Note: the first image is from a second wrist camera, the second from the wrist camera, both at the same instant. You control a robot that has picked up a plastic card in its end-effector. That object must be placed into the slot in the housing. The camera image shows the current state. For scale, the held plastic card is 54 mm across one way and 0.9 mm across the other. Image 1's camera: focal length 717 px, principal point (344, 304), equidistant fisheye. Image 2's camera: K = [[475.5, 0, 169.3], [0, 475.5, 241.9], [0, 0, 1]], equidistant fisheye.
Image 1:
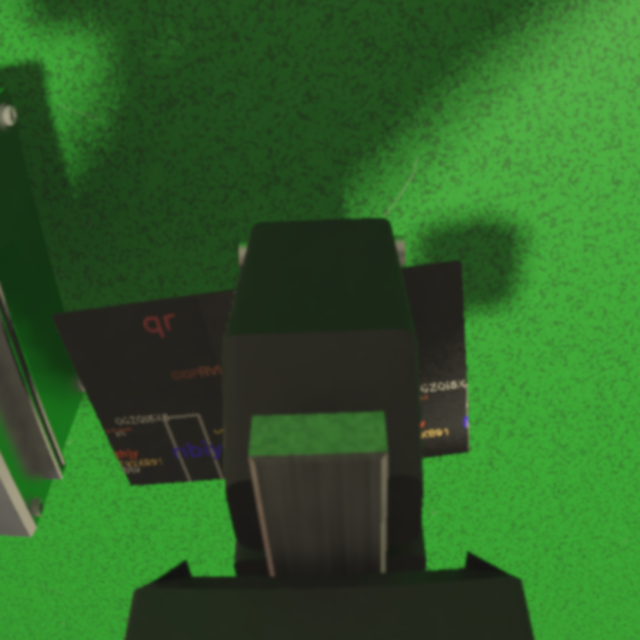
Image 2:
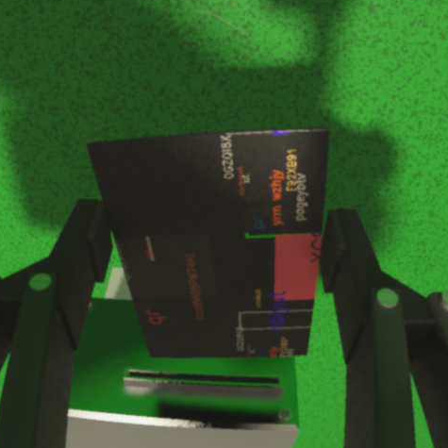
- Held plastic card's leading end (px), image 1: (93, 408)
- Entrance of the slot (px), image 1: (31, 385)
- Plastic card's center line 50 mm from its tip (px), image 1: (303, 386)
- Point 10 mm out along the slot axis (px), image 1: (70, 384)
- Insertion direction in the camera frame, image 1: [-1.00, 0.04, 0.00]
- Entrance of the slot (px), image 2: (203, 377)
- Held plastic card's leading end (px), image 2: (228, 357)
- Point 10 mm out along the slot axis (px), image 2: (204, 363)
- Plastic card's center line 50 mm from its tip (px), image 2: (218, 252)
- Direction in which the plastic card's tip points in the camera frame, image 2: [0.14, 0.73, 0.67]
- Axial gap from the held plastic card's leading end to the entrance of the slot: 13.5 mm
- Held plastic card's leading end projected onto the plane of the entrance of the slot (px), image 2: (226, 377)
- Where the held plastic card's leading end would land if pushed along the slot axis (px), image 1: (41, 408)

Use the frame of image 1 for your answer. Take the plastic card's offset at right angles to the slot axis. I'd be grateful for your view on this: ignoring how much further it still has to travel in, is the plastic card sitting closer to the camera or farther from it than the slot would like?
farther

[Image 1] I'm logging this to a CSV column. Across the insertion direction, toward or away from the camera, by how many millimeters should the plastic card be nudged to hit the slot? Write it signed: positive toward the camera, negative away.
6.0

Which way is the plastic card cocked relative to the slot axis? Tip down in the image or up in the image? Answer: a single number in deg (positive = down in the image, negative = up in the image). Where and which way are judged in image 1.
4.5

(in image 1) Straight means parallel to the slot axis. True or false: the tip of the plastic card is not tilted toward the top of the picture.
True

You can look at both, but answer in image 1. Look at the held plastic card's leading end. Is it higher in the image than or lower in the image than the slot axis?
Lower

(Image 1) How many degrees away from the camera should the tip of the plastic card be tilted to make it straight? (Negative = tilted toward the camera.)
-4.2°

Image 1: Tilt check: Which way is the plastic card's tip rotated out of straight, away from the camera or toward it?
The tip is rotated 4.2° away from the camera.

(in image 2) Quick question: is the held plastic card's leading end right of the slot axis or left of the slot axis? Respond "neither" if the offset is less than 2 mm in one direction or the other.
Right

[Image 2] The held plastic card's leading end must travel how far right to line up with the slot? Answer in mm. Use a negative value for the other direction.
-8.0
